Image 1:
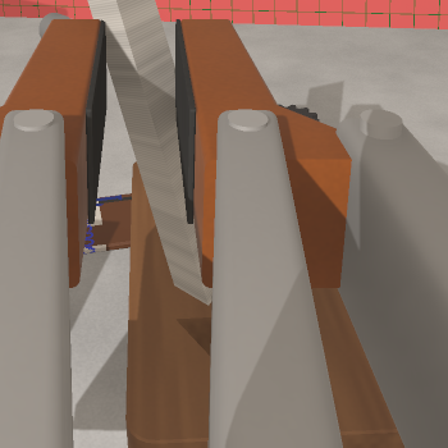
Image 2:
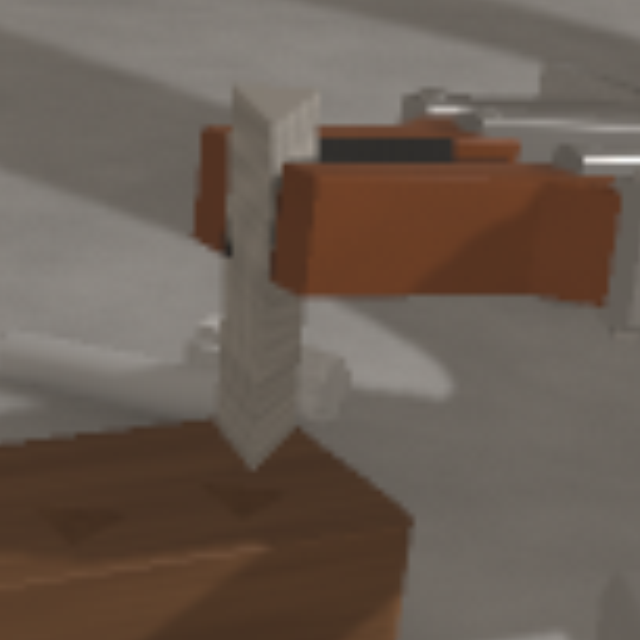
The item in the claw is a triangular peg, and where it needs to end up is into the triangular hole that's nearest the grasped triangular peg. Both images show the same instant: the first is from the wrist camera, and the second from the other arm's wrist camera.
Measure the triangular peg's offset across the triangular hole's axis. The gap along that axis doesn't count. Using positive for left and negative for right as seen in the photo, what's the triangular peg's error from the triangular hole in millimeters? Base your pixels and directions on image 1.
+1 mm
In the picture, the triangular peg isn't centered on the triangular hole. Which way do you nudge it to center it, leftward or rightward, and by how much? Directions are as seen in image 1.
Rightward, 1 mm
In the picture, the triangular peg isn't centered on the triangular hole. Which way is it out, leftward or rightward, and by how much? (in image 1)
Leftward, 1 mm
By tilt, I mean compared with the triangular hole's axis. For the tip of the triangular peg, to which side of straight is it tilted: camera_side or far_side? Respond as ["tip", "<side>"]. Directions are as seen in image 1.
["tip", "camera_side"]
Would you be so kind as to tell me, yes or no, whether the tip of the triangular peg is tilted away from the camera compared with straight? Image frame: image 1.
No
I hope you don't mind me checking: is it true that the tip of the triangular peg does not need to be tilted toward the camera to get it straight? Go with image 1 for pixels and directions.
Yes
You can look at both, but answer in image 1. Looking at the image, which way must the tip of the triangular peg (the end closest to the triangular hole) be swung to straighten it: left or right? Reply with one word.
left
